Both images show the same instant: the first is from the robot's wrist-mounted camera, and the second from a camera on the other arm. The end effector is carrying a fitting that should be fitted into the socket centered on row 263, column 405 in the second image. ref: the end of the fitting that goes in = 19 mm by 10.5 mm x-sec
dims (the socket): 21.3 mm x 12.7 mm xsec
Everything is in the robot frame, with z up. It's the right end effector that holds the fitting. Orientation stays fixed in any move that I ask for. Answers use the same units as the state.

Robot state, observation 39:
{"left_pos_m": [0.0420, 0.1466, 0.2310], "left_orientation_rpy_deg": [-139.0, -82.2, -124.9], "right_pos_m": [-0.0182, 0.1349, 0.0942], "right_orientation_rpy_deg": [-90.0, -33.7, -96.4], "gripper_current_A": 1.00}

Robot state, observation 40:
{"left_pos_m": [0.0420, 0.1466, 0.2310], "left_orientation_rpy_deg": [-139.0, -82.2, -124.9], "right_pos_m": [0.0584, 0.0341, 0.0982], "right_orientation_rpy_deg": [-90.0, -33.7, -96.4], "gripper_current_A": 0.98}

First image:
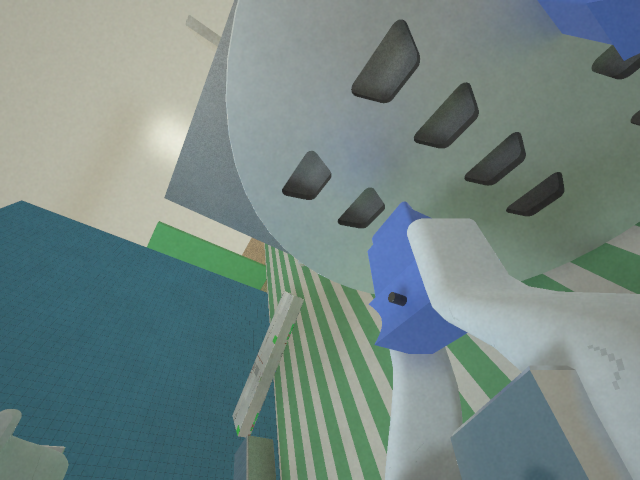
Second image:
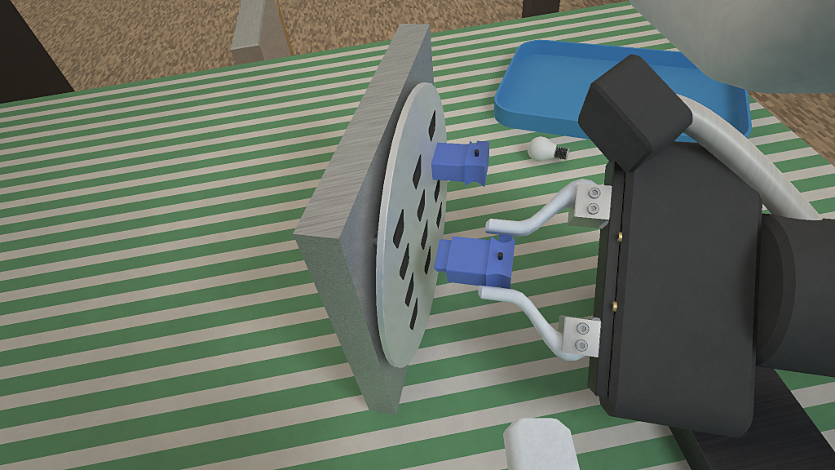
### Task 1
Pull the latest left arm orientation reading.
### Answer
[-139.0, -82.2, -124.9]
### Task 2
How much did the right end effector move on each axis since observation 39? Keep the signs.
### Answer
[0.0766, -0.1008, 0.0040]
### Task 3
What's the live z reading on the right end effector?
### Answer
0.0982
